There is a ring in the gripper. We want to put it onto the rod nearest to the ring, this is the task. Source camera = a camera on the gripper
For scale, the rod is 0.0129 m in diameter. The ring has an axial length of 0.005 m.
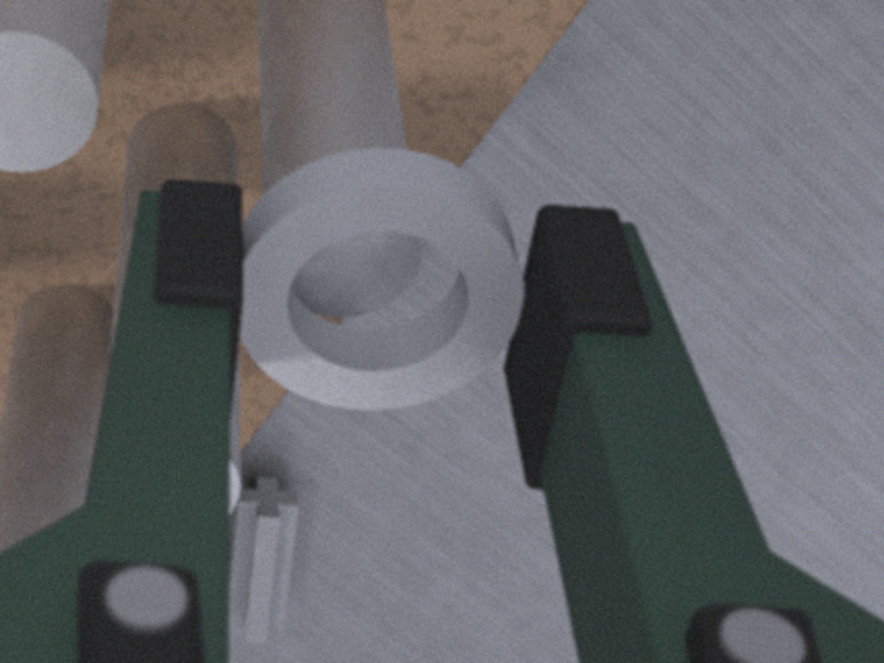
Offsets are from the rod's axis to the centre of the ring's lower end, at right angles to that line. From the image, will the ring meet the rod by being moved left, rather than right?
Yes

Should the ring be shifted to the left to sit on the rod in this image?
Yes
